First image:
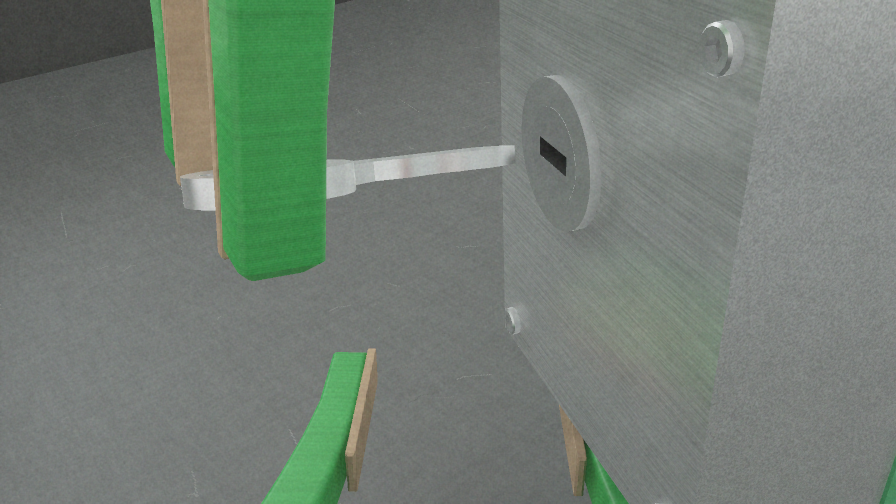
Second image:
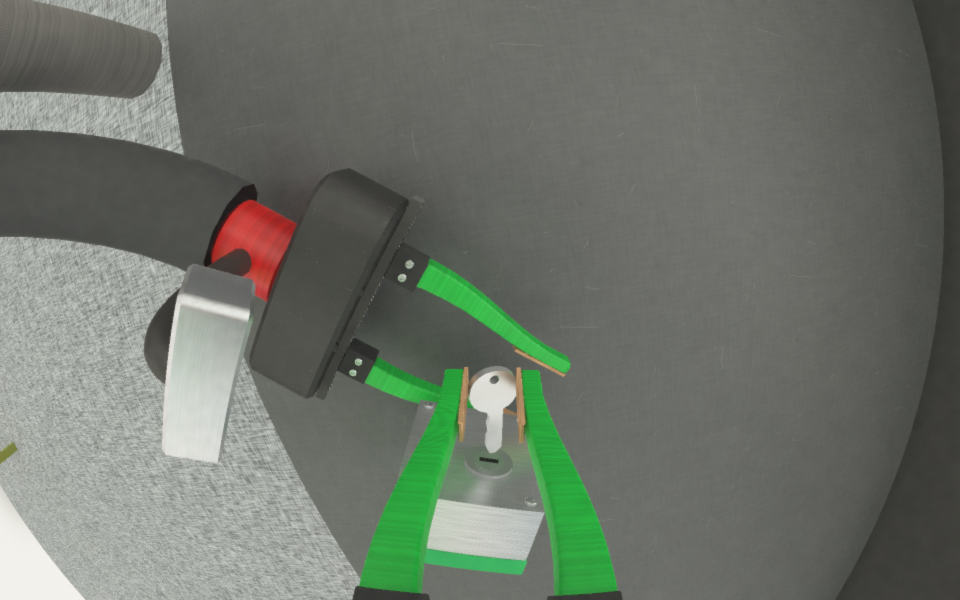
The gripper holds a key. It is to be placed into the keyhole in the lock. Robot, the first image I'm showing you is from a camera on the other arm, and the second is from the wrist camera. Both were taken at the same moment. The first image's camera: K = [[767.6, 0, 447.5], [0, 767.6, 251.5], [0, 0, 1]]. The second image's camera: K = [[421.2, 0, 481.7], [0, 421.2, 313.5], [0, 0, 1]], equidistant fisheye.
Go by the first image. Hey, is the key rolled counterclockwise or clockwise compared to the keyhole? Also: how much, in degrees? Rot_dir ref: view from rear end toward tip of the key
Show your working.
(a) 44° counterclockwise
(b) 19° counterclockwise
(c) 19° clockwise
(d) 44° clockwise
Across its tip, its midline runs from [509, 145] to [510, 163]
Matched to the keyhole, that would run from [511, 145] to [509, 162]
So it's rolled about 19° counterclockwise
Answer: b
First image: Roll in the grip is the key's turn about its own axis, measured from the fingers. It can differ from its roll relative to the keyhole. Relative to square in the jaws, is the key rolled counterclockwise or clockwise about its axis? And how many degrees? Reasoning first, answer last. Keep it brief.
Across its tip, its midline runs from [509, 145] to [510, 163]
Square in the fingers, that would run from [511, 145] to [509, 162]
So it's rolled about 19° counterclockwise
Answer: 19° counterclockwise
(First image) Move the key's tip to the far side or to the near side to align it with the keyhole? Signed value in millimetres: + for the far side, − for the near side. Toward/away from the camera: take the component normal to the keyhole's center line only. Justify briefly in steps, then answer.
The first image: tip at [510, 154], keyhole at [552, 155]
The second image: tip at [491, 450], keyhole at [488, 460]
Let g be the gap along the axis, d the offset away from the first image's camera, and s the offset downward in the first image
s ≈ -1.4 mm
In the first image it looks 5.9 mm out along the axis: 0.92 g + 0.4 d = 5.9
In the second image it looks 0.2 mm across the axis (right is positive): 0.83 d - 0.56 s = 0.2
Solving: g = 6.7 mm, d = -0.7 mm
Answer: 0.7
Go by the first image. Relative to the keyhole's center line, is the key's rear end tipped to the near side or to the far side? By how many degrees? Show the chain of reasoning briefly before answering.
If it were straight, the key would be seen about 69° from end-on
It's seen about 57° from end-on
Its rear end leans 69 - 57 = 12° to the near side, so its tip points to the far side
Answer: 12° to the near side
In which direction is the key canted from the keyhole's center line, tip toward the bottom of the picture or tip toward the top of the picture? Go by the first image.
down
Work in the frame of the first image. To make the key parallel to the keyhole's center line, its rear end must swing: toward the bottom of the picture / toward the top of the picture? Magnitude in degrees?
3° down
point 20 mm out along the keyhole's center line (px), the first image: [421, 181]
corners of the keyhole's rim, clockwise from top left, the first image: [540, 135], [566, 157], [566, 176], [540, 154]
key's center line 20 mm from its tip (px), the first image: [381, 169]
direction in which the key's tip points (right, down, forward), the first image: [0.87, -0.16, 0.46]
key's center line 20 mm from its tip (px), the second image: [492, 417]
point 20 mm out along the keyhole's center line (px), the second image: [497, 425]
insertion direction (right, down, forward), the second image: [-0.18, 0.94, 0.31]
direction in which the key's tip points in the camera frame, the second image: [0.00, 0.90, 0.44]
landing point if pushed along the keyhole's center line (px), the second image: [488, 462]
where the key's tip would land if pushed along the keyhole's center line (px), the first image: [553, 146]
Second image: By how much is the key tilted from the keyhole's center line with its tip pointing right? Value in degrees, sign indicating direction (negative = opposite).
9
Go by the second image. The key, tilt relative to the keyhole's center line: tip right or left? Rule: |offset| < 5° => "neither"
right
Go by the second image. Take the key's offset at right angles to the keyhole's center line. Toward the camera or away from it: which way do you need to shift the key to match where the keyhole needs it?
Away
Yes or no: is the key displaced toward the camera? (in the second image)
Yes
